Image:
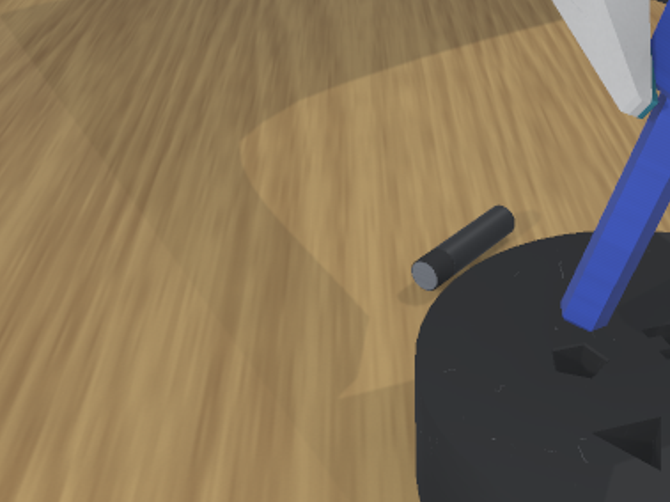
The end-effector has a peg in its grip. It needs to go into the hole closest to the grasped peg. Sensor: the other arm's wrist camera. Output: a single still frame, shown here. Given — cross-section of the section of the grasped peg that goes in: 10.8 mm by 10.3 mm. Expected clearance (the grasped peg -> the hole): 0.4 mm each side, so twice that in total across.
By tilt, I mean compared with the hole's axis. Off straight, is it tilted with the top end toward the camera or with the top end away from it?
Top away
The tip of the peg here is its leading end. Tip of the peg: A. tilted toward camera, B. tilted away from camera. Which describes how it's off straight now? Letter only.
A
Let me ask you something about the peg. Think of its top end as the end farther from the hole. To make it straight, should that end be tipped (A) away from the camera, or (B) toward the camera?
B
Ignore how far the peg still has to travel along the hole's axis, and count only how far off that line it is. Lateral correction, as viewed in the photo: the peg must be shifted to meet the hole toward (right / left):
Right
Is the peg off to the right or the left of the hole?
It's off to the left.
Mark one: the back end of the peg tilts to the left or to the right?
right
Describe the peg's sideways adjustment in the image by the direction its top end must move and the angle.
Left, 17°
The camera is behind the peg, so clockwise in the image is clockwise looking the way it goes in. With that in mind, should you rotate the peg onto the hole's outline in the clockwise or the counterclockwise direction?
Rotate it in the counterclockwise direction.
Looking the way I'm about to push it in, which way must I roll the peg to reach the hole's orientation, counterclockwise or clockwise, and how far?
Counterclockwise, 6°.
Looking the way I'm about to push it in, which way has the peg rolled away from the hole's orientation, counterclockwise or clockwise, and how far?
Clockwise, 6°.
